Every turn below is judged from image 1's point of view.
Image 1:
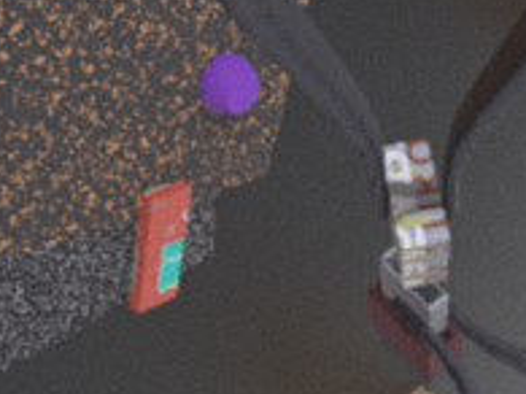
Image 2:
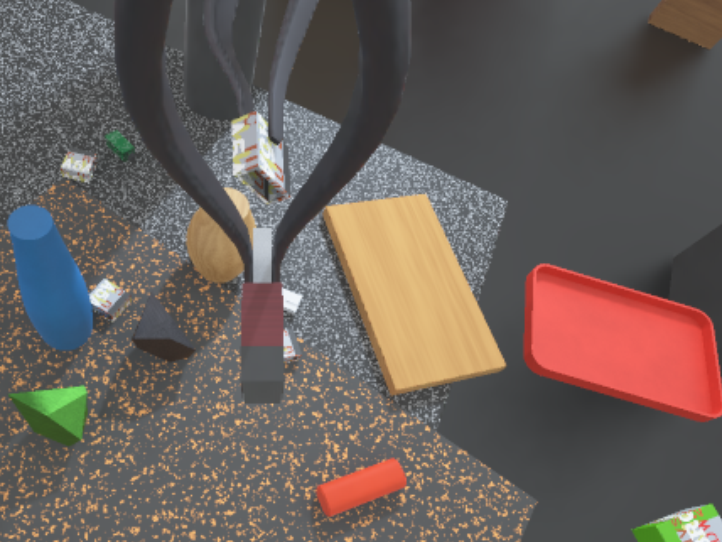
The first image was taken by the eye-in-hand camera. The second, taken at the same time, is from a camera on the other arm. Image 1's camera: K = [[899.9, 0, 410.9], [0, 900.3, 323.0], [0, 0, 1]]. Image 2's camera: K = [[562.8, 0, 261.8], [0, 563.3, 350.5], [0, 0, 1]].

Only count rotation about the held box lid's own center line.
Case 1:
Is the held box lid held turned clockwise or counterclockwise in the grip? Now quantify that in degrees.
Counterclockwise, 11 deg
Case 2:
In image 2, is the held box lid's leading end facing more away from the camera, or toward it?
Toward
